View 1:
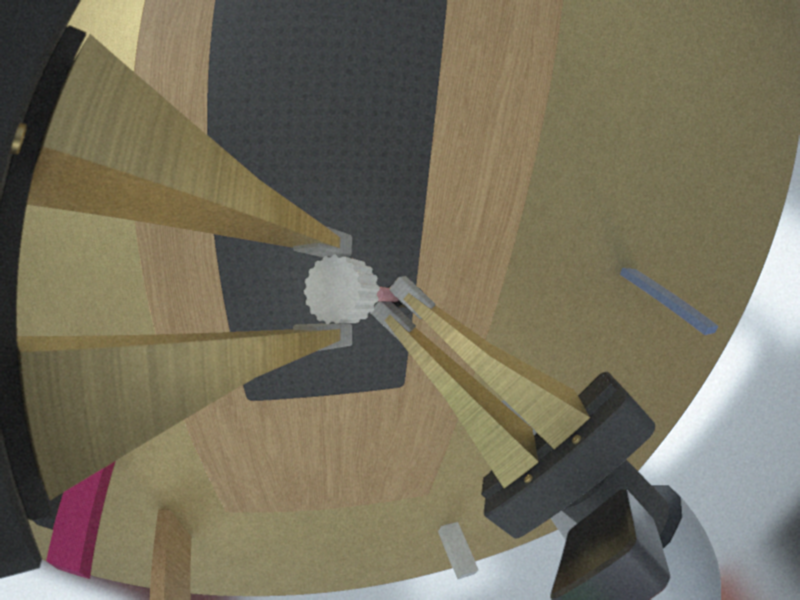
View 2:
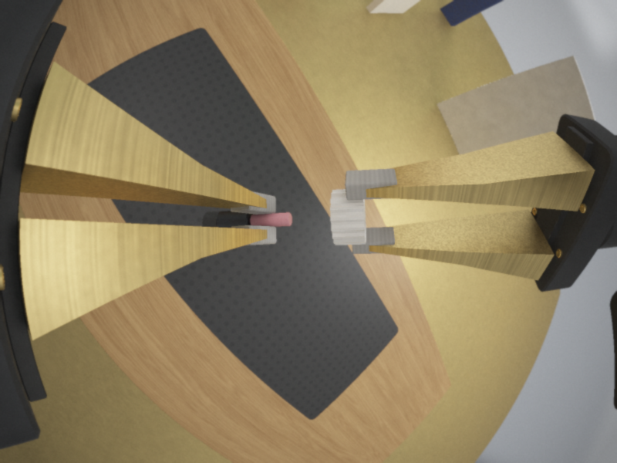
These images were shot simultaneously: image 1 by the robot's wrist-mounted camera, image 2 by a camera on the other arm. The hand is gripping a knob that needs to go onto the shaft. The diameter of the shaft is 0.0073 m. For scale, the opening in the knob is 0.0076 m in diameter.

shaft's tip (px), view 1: (376, 293)
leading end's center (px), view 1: (351, 291)
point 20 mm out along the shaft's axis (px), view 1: (356, 291)
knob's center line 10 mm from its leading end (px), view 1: (338, 289)
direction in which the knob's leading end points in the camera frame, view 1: [0.39, 0.04, 0.92]
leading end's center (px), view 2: (334, 217)
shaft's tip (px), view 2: (290, 219)
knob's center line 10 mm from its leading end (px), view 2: (353, 216)
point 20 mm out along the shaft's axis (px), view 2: (326, 217)
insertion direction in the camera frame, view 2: [-0.98, 0.03, 0.22]
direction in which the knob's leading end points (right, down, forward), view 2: [-0.98, 0.03, 0.22]
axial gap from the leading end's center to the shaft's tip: 24.3 mm
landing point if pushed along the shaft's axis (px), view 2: (290, 219)
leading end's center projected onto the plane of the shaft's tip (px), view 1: (376, 293)
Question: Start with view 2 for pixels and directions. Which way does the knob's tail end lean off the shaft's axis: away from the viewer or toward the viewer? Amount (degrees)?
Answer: 0.0°
